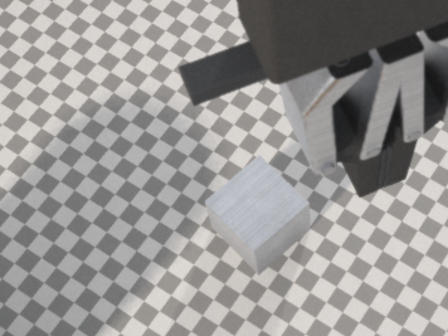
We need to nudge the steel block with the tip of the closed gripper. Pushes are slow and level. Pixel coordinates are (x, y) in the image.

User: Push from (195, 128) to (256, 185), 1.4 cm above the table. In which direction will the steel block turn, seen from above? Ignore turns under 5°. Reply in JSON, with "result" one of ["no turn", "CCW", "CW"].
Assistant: {"result": "CW"}
